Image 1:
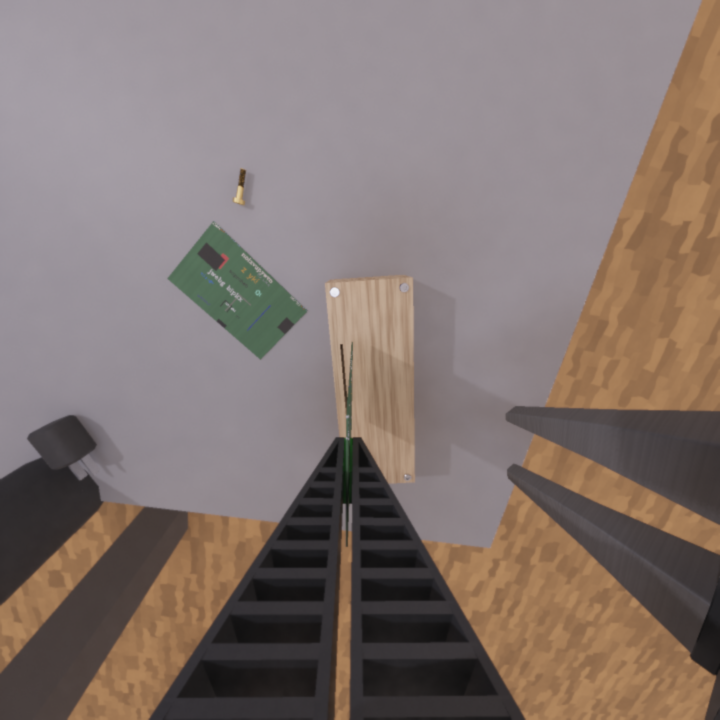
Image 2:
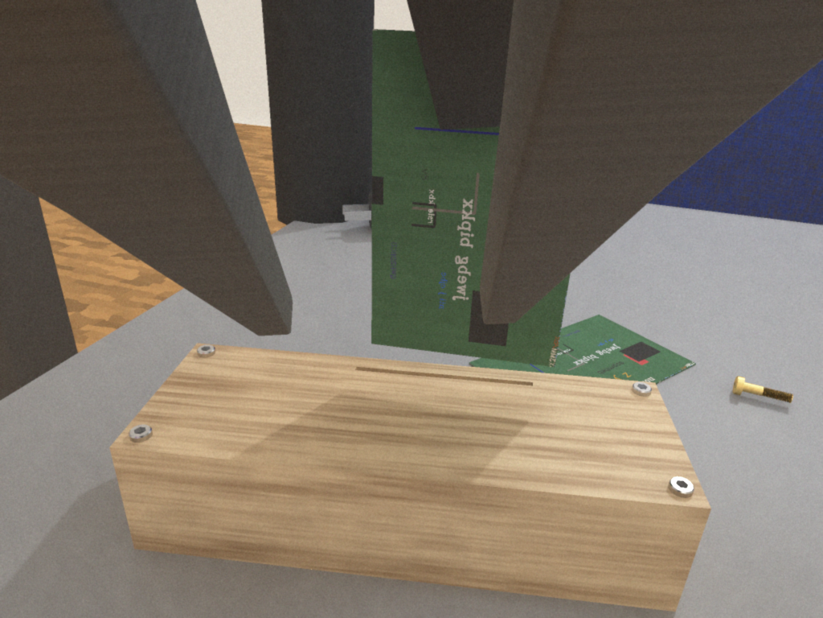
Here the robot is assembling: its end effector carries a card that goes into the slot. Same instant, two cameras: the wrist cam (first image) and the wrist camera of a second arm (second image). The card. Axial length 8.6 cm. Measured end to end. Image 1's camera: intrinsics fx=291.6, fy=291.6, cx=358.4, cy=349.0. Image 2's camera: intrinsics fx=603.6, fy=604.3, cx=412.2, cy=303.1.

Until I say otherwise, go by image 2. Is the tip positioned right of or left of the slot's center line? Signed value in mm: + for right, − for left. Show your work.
Tip at (461, 354), slot at (443, 376)
Gap along the axis ≈ 11.4 mm
Pushed straight in, it lands at (458, 387)
Its miss has a component of 16.0 px right
Scale that way ≈ 3.27 px/mm
Offset = 16.0 / 3.27 = 4.9 mm
=> +4.9
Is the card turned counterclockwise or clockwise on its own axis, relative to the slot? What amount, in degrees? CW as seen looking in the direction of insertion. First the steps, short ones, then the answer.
Across its tip, its midline runs from (376, 344) to (549, 366)
Matched to the slot, that would run from (374, 347) to (549, 362)
So it's rolled about 5° clockwise
=> 5 deg clockwise
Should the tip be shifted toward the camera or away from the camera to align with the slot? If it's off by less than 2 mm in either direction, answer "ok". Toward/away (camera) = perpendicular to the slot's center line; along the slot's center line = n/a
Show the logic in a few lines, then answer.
Image 2: tip at (461, 354), slot at (443, 376)
Image 1: tip at (351, 383), slot at (344, 384)
Let g be the gap along the axis, d the offset away from image 2's camera, and s the offset to the right in image 2
s ≈ 4.9 mm
In image 2 it looks 6.6 mm out along the axis: 0.83 g + 0.55 d - 0.01 s = 6.6
In image 1 it looks 4.3 mm across the axis (right is positive): -0.98 d - 0.18 s = 4.3
Solving: g = 11.5 mm, d = -5.3 mm
=> away
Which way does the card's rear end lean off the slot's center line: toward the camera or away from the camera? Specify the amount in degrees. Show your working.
If it were straight, the card would be seen about 59° from end-on
It's seen about 59° from end-on
Its rear end leans 59 - 59 = 0°
=> 0 deg
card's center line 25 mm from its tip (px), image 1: (350, 402)
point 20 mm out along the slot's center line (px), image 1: (343, 397)
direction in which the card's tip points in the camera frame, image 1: [-0.01, -0.29, 0.96]
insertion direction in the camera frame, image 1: [-0.01, -0.29, 0.96]
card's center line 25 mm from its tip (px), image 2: (467, 277)
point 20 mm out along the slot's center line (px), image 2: (447, 319)
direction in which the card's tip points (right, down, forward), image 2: [-0.03, 0.89, 0.45]
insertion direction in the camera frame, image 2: [-0.03, 0.89, 0.45]
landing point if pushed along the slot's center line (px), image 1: (352, 376)
